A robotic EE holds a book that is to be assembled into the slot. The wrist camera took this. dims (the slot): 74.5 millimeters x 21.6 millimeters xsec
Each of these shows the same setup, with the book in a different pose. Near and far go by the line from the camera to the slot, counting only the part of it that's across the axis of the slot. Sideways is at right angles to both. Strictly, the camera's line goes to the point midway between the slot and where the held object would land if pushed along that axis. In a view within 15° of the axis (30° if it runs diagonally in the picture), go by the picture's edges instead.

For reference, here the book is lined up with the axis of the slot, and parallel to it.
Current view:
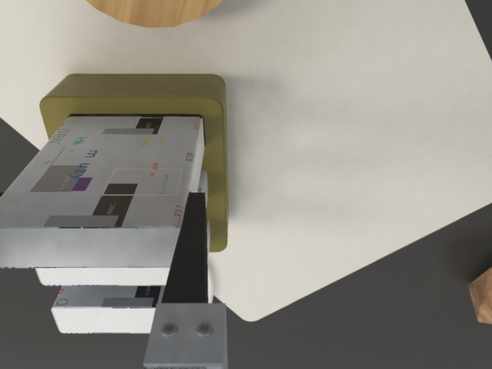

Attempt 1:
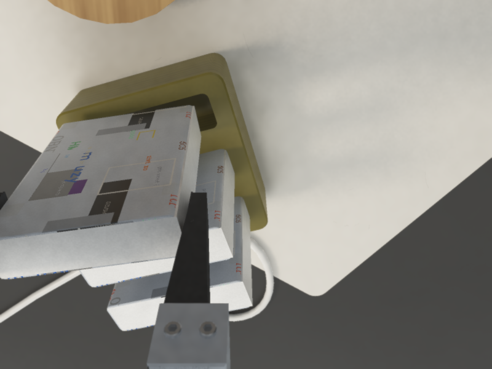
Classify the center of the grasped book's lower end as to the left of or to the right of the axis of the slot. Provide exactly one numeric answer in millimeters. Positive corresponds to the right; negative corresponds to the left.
-7.9
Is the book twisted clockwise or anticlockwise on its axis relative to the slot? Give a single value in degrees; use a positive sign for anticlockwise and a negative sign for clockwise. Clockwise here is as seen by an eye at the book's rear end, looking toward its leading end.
-7

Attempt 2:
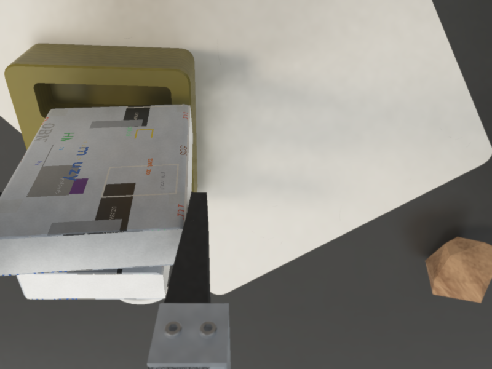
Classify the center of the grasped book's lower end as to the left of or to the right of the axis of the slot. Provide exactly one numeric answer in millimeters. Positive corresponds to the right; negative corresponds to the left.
13.2
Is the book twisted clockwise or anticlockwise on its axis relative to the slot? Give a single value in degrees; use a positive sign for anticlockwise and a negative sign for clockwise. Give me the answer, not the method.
2

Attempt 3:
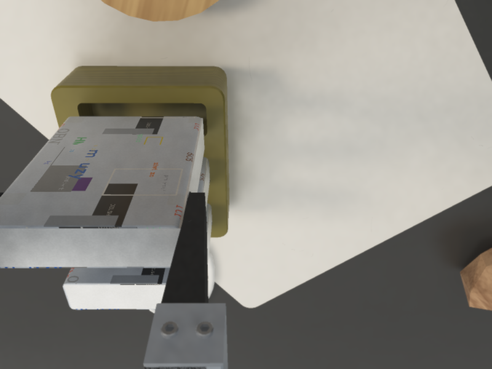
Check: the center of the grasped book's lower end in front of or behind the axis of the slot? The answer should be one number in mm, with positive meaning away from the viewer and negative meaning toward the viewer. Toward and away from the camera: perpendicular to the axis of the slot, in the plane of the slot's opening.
-0.2
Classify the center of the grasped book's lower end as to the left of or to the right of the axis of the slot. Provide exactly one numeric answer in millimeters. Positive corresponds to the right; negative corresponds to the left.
-0.1
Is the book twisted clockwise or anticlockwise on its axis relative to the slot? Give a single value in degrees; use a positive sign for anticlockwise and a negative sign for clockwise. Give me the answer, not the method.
0

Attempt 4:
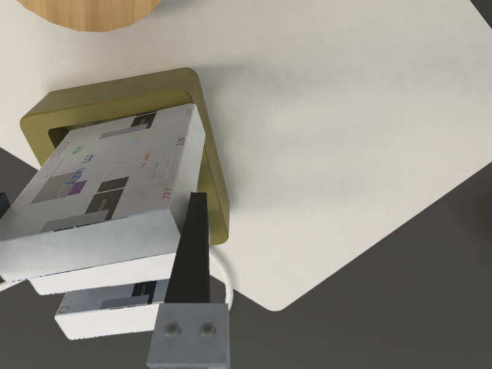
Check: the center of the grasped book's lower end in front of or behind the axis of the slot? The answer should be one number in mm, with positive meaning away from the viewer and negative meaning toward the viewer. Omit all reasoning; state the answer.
-10.2
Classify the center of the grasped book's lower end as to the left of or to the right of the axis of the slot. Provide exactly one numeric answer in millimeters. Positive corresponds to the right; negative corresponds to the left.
9.4
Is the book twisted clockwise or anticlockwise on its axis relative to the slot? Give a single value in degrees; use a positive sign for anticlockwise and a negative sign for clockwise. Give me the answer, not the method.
3

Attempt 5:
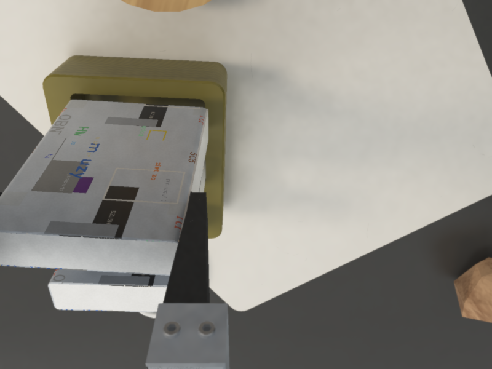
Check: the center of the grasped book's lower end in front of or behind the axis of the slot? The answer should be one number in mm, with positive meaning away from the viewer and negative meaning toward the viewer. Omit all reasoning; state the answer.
-3.1
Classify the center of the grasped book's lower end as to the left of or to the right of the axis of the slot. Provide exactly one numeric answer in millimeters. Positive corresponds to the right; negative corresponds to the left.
1.8
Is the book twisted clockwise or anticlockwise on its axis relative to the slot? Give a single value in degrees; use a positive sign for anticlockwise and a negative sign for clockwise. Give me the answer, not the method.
0

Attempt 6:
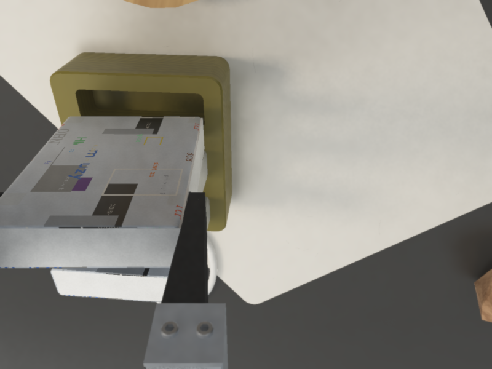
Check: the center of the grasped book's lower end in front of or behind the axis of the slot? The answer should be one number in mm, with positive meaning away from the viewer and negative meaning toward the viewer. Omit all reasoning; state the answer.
3.7
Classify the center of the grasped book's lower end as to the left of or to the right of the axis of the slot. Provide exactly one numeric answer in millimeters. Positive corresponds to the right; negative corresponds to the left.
5.8
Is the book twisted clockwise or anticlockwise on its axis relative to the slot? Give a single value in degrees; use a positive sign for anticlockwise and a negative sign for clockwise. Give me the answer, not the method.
0

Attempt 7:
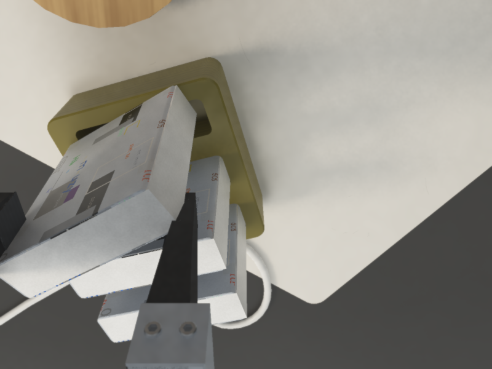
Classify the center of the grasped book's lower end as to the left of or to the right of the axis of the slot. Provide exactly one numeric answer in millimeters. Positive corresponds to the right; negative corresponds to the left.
-6.2
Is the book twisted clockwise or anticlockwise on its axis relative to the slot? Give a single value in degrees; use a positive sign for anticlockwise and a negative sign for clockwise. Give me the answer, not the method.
14
